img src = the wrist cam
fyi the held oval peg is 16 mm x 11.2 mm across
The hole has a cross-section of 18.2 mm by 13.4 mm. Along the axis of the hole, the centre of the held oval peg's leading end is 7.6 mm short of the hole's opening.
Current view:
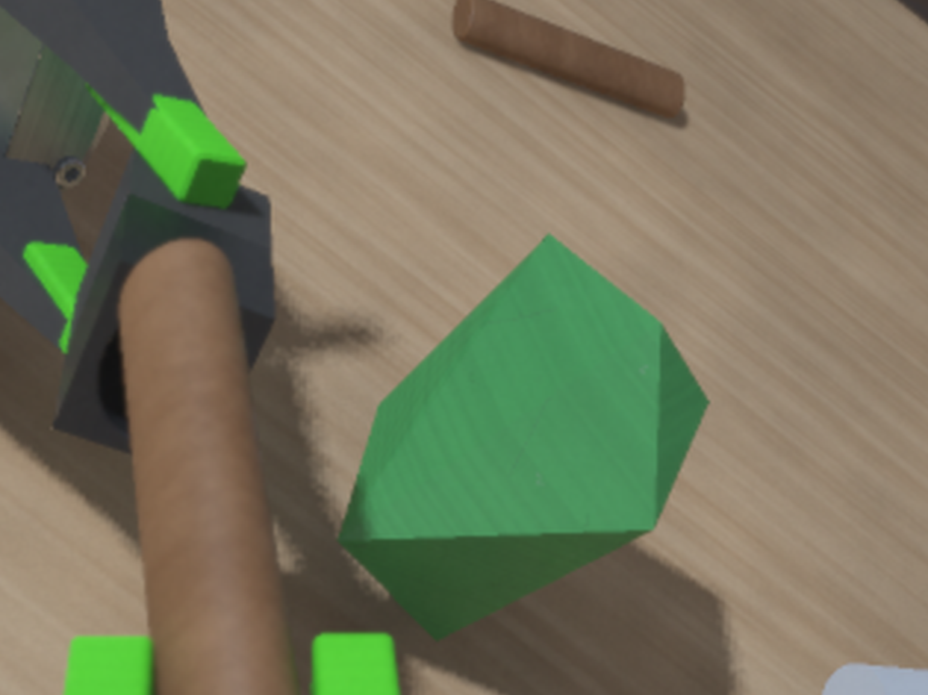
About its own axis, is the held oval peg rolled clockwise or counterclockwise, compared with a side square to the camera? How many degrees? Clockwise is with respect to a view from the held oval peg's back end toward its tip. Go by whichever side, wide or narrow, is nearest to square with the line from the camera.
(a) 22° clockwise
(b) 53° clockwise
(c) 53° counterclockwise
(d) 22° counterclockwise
a
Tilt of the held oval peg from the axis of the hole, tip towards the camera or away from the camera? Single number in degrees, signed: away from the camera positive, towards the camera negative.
-15
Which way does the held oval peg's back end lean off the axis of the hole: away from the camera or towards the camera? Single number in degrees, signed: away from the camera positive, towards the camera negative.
15
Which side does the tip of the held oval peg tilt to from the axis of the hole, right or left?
Left
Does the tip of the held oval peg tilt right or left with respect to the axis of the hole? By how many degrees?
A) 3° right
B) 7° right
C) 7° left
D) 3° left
C
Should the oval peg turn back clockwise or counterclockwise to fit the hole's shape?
clockwise
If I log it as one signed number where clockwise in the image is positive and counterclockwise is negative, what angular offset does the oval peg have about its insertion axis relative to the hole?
-4°
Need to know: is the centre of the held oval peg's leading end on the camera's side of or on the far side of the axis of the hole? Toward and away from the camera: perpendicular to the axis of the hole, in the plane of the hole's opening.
Camera's side
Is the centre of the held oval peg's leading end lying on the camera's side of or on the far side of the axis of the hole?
Camera's side
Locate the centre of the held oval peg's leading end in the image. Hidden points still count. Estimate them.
x=176, y=295
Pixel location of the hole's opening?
x=162, y=374
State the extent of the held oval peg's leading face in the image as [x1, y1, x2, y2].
[124, 240, 228, 347]
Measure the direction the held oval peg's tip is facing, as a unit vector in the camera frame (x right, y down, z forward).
[-0.19, -0.78, 0.60]
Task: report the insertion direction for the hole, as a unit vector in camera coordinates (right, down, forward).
[-0.11, -0.60, 0.80]
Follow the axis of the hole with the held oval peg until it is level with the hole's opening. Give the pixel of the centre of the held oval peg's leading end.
x=178, y=262
